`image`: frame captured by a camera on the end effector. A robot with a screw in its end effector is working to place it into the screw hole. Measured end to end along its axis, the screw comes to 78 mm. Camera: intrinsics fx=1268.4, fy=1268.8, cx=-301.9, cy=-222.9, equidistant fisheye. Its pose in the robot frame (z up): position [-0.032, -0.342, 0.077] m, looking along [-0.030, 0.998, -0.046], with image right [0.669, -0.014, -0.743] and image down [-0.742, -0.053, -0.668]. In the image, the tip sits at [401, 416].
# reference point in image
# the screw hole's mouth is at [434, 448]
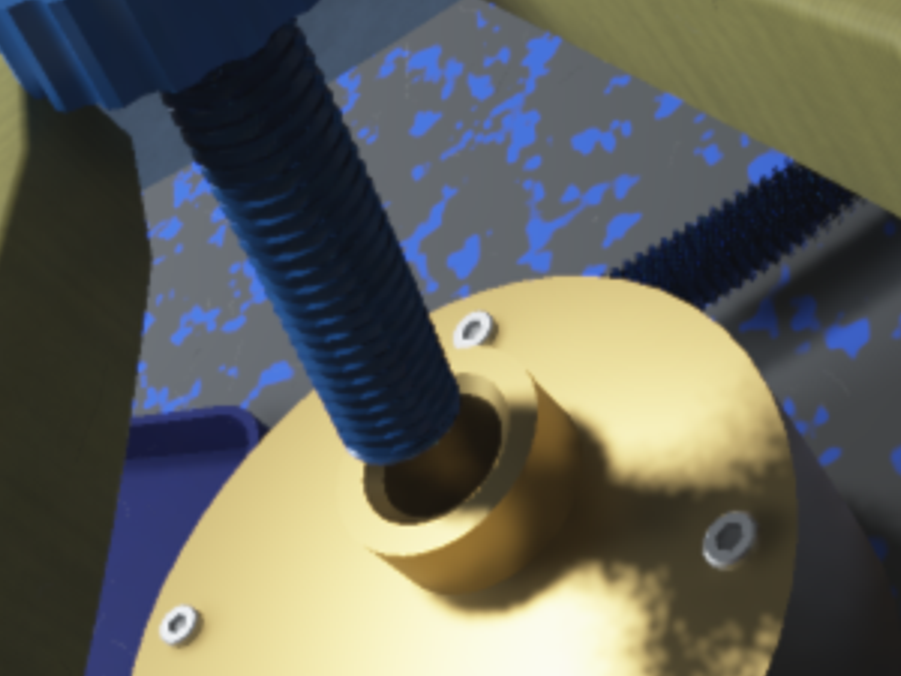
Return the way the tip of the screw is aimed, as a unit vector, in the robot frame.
[-0.27, 0.03, -0.96]

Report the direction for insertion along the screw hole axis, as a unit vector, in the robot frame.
[0.00, 0.00, -1.00]

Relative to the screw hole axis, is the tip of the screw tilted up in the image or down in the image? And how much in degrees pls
Down, 15 degrees

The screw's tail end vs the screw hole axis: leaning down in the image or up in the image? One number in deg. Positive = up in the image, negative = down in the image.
+15

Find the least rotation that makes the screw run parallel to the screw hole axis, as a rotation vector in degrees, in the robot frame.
[-2, -15, 0]

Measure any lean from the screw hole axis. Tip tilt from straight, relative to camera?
2° away from the camera.

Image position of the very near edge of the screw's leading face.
[432, 445]

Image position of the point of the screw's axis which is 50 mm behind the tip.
[254, 108]

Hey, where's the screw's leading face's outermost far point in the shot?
[371, 389]

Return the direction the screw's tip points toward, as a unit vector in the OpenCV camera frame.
[0.54, 0.84, 0.08]

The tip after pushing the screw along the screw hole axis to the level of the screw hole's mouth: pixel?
[433, 445]

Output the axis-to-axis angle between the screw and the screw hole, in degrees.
16 degrees
